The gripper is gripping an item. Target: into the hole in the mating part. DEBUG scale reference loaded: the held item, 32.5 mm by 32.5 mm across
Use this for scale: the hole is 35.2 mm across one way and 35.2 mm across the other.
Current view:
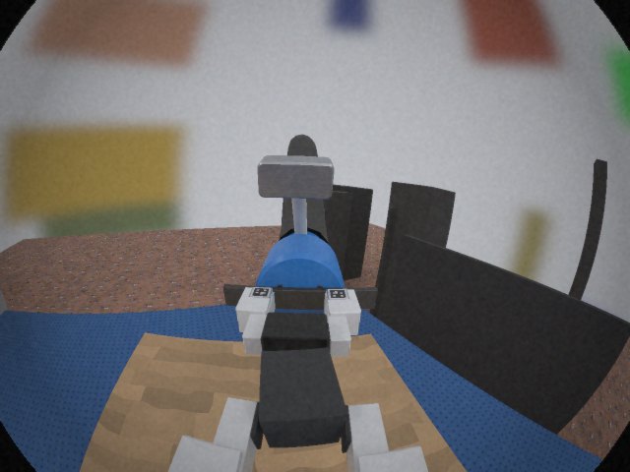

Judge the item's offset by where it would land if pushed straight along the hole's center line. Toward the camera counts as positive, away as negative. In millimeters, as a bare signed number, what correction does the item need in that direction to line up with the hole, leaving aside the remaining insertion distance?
-7.3

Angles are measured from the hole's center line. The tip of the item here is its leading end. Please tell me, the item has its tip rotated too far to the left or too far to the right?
Too far to the left.
